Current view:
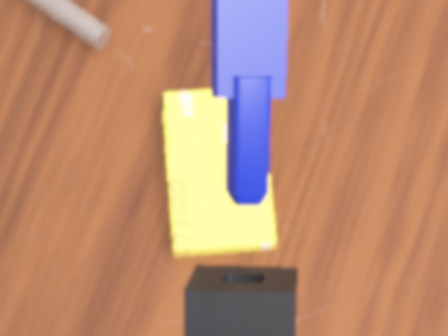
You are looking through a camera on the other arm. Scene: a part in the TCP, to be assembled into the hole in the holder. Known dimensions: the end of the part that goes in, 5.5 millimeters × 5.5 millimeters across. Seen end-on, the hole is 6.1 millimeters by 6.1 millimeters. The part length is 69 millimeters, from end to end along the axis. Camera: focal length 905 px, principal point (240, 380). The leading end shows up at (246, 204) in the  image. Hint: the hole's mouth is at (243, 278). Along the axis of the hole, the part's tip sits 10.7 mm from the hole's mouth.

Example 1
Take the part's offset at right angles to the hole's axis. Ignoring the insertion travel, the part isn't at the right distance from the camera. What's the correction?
Bring it closer to the camera.
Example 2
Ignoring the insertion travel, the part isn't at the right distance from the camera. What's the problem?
It's too far from the camera.
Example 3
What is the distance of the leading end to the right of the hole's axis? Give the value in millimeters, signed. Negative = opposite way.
0
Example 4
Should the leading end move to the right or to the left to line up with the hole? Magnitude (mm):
0 mm
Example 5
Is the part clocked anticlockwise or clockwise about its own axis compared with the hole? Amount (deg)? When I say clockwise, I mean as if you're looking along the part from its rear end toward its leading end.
Unclear from this view: somewhere between 14° anticlockwise and 42° anticlockwise. I'd look again from closer, or from another side.
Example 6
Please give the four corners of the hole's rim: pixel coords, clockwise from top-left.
(225, 272), (264, 273), (263, 283), (221, 282)
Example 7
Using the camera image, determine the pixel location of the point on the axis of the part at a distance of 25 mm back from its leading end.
(249, 26)
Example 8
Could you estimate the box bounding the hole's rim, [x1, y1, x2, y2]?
[221, 272, 264, 283]
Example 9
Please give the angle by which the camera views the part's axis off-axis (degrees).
81°
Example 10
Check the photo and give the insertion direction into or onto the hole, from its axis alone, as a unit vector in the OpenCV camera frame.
[-0.01, 0.94, 0.35]
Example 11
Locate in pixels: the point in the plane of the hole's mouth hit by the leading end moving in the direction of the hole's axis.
(245, 273)
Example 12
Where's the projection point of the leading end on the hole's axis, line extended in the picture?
(244, 207)
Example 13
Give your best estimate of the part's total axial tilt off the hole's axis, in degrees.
0°
